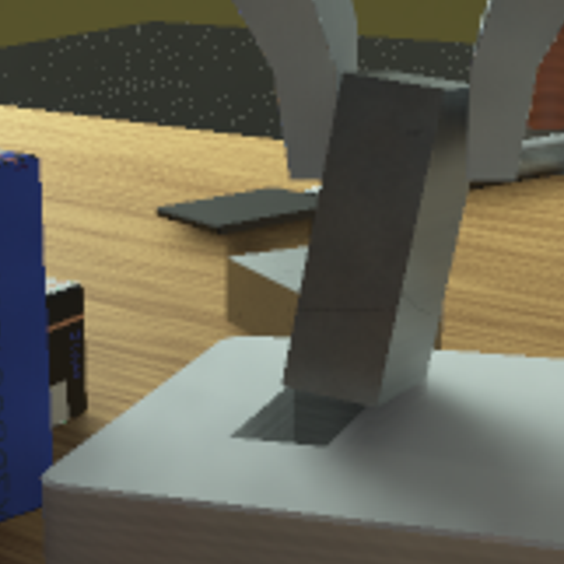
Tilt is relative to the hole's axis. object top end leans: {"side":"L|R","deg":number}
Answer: {"side":"R","deg":10.0}

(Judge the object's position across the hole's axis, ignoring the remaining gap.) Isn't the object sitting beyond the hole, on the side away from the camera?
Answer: Yes

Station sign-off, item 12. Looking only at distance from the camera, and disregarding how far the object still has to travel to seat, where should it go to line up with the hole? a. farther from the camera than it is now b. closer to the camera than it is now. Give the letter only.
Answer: b

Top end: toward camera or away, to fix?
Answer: toward

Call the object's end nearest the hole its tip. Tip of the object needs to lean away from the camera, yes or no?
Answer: Yes

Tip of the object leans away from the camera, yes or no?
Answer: No

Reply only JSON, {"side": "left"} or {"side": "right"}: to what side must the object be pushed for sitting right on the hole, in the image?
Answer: {"side": "left"}

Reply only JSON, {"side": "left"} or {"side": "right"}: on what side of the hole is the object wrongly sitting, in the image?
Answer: {"side": "right"}
